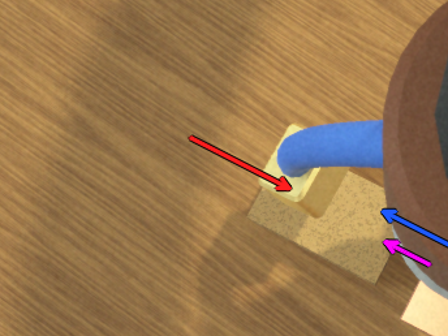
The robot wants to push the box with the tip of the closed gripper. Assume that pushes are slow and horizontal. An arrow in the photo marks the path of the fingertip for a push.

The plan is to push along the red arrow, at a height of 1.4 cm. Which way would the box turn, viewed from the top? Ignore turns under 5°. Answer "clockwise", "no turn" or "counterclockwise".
no turn
